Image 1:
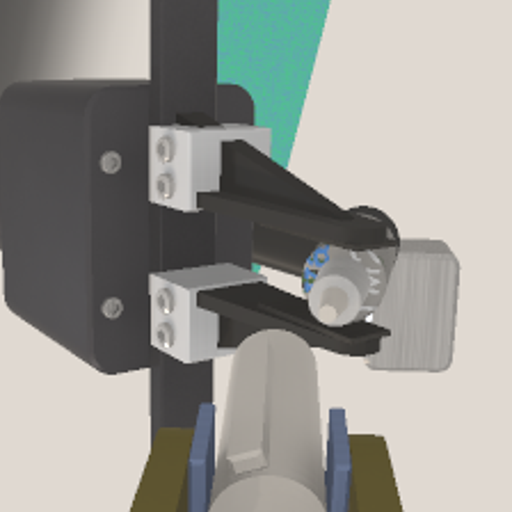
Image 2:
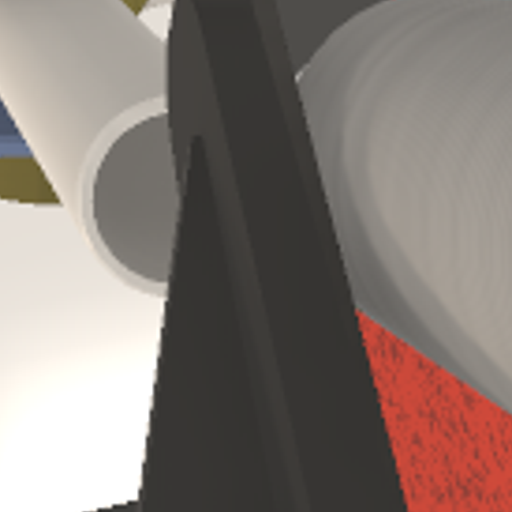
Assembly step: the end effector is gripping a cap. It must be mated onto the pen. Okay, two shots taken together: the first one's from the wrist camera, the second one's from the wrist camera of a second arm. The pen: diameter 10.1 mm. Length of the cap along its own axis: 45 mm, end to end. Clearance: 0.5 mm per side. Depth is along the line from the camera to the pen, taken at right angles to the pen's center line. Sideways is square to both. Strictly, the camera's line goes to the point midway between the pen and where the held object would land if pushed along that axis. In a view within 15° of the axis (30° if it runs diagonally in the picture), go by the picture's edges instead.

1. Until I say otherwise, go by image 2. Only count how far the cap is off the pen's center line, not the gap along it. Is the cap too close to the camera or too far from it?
Too close

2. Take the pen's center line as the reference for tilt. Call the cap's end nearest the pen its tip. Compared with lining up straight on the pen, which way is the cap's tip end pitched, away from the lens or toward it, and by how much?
Away from the lens, 7°

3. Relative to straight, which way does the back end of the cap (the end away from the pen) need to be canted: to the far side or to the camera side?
Far side

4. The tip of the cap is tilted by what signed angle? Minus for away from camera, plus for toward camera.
-7°

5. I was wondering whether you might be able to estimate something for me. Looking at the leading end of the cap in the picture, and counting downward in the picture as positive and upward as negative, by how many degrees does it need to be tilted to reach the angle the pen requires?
-8°

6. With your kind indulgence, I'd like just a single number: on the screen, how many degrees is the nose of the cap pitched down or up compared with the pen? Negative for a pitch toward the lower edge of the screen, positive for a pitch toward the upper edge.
-8°

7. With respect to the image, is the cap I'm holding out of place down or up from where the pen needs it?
down

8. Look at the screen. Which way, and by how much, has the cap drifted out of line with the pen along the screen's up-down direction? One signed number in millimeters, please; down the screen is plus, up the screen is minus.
+8.3 mm

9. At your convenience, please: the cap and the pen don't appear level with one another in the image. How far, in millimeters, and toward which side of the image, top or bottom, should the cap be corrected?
Toward the top, 8.3 mm
